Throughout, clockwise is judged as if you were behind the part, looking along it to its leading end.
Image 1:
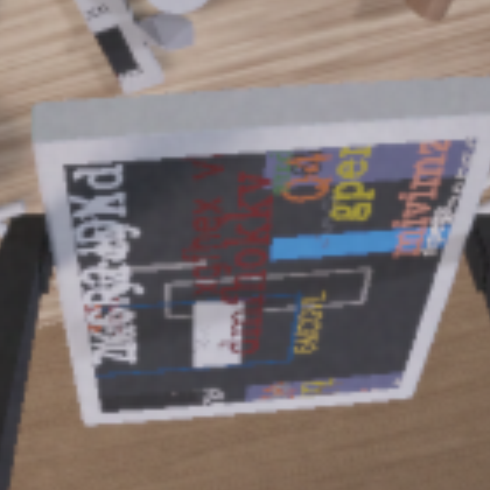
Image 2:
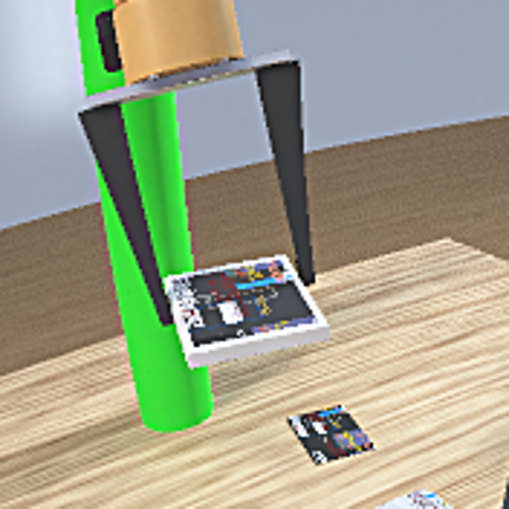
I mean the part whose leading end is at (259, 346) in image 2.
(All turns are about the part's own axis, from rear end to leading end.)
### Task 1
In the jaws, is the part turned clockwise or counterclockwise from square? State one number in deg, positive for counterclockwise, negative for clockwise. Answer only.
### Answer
5
